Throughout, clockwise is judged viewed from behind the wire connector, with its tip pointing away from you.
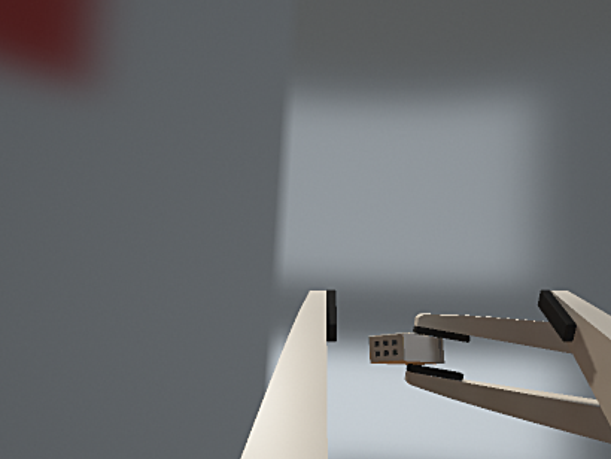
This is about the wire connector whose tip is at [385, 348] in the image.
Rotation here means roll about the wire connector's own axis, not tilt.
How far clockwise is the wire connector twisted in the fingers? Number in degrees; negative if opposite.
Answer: 15.0

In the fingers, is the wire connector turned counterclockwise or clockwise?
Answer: Clockwise
